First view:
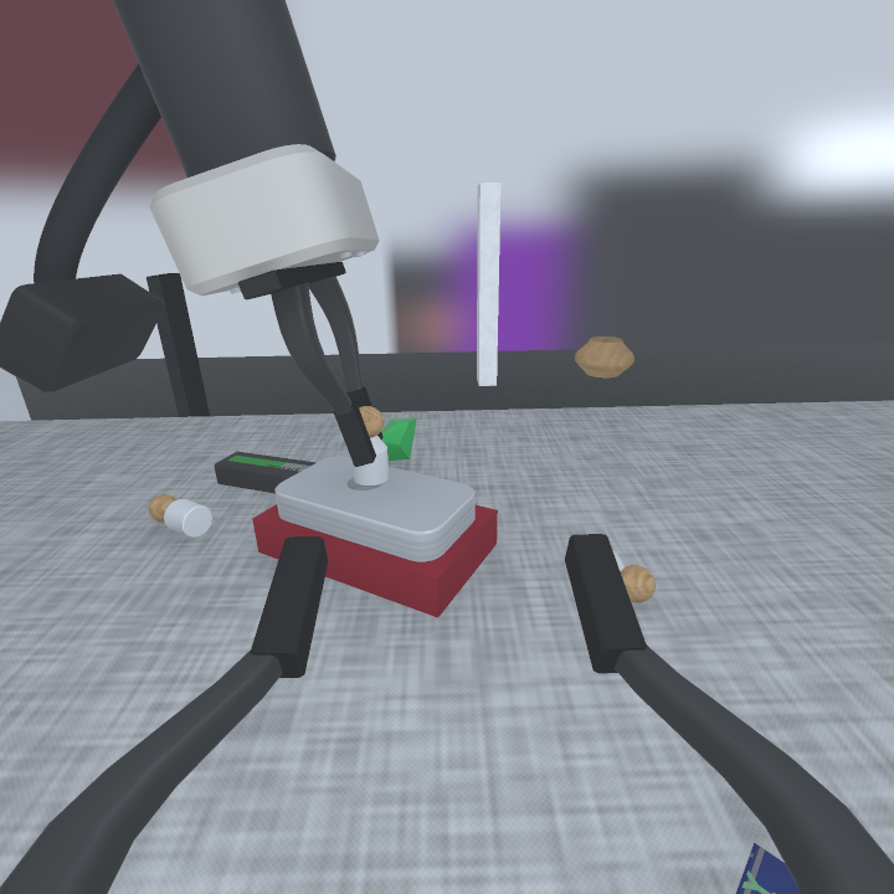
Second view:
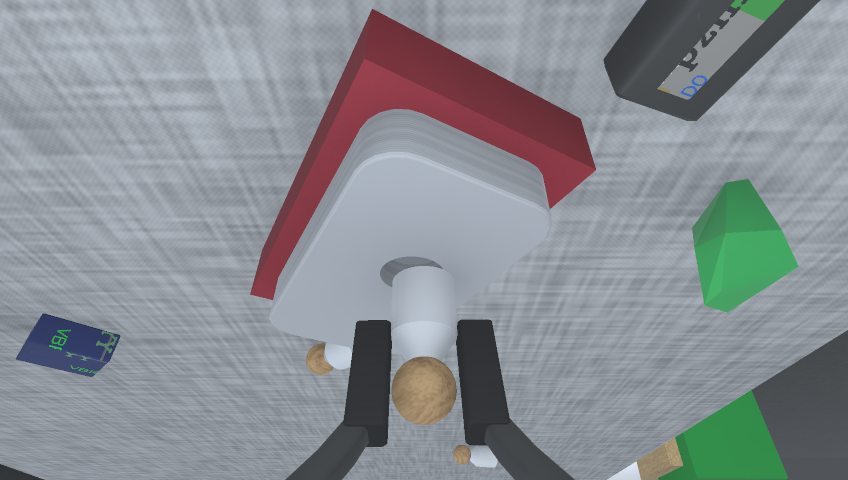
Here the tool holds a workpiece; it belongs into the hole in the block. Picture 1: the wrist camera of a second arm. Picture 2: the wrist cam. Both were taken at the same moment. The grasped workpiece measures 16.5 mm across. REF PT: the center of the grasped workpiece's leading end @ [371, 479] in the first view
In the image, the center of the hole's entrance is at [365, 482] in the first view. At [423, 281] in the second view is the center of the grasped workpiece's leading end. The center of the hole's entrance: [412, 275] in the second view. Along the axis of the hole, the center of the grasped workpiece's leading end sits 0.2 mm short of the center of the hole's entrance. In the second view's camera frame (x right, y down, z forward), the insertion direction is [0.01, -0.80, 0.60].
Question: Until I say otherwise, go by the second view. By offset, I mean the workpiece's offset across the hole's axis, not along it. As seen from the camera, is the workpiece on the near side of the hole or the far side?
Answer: far
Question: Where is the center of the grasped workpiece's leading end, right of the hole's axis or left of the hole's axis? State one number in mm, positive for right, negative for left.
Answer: +3.0
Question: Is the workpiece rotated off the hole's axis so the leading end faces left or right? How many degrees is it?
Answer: left, 0.7°
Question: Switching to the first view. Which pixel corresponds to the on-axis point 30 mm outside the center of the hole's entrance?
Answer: [359, 422]
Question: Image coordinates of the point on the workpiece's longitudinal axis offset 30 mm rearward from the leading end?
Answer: [367, 419]
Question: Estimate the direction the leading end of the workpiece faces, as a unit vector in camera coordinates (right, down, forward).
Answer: [0.02, 0.93, 0.38]
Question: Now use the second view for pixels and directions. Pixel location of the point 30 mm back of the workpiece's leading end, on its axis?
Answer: [424, 395]
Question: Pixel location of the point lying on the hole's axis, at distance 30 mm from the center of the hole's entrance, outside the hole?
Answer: [409, 389]
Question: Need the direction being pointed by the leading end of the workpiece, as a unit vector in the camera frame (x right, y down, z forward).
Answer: [0.00, -0.80, 0.60]
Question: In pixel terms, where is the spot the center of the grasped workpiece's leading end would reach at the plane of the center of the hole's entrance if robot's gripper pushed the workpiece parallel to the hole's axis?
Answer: [423, 281]
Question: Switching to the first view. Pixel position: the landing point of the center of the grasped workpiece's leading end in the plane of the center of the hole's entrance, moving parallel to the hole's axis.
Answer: [371, 479]
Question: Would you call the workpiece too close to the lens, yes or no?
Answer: No
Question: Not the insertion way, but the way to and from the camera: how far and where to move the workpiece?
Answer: 2.4 mm closer to the camera
